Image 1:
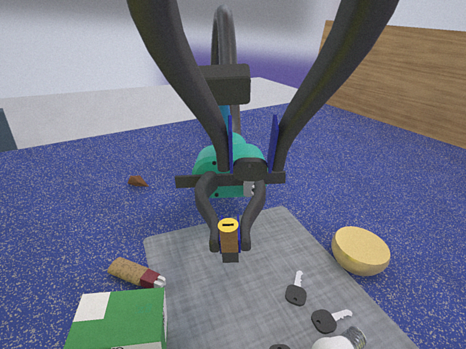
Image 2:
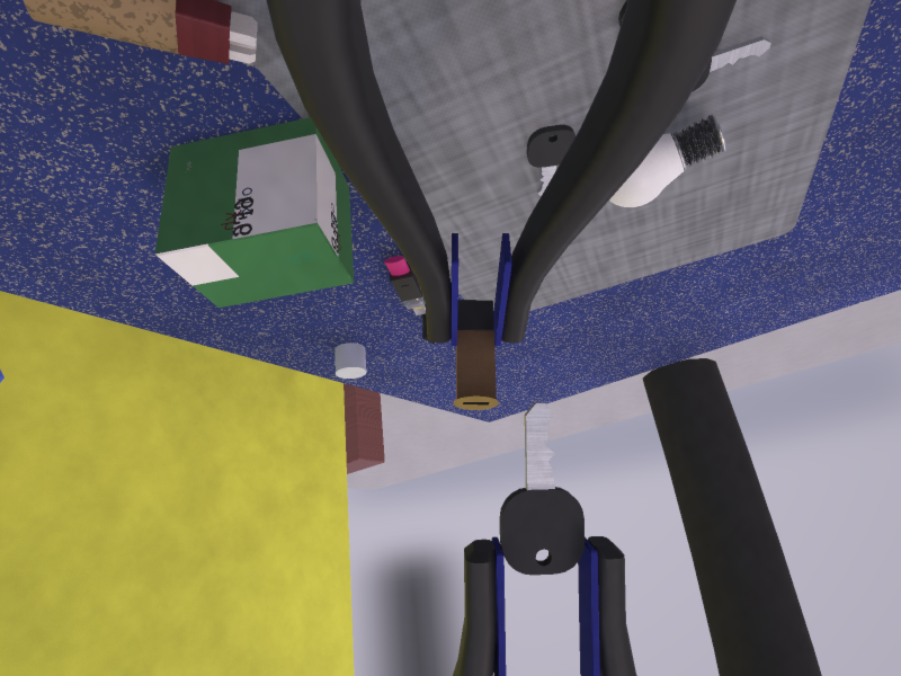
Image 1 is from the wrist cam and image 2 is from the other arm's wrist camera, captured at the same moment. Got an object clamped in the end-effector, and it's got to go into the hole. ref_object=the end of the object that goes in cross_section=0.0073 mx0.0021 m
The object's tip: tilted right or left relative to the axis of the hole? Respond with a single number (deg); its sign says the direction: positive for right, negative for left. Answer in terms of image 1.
-1

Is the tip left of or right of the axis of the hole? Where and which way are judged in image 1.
Right

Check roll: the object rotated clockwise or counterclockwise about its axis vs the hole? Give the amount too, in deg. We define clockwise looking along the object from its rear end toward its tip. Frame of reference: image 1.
Hard to tell from this view: probably between 23° clockwise and 8° counterclockwise. I'd look again from closer, or from another side.

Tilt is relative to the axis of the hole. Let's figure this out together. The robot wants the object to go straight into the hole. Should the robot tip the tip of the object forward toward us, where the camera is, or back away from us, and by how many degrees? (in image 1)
Forward toward us, 24 degrees.

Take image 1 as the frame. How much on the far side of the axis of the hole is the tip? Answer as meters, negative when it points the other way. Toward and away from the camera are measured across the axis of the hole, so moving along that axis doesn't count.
+0.021

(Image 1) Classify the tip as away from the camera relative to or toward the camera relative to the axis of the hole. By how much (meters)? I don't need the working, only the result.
0.021 m away

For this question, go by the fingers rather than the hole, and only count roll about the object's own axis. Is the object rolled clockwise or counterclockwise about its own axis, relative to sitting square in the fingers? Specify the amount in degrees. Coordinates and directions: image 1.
Can't tell exactly from this view: somewhere between 8° clockwise and 23° counterclockwise. I'd look again from closer, or from another side.
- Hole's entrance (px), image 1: [228, 224]
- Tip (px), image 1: [248, 195]
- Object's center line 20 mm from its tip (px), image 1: [249, 180]
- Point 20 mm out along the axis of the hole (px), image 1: [226, 200]
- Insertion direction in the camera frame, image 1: [0.05, 0.85, 0.52]
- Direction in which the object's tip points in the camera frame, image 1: [0.02, 0.57, 0.82]
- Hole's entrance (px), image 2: [476, 403]
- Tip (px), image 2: [539, 402]
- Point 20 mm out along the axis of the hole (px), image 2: [477, 473]
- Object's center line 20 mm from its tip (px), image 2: [541, 483]
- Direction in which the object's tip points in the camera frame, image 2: [-0.02, -1.00, 0.02]
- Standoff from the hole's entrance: 0.007 m
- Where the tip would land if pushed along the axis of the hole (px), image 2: [537, 377]
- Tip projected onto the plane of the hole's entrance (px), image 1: [248, 203]

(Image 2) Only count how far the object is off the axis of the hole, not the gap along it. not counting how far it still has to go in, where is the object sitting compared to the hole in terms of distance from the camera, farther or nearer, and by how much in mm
nearer, 20 mm
